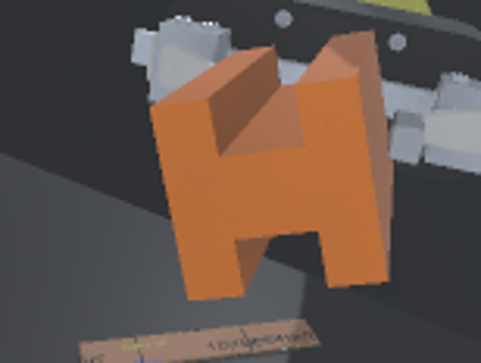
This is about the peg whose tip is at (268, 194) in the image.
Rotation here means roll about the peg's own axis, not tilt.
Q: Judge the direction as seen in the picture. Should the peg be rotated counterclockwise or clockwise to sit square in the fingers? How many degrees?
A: Clockwise, 20°
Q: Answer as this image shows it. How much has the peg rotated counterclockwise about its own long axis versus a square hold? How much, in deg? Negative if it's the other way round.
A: 20
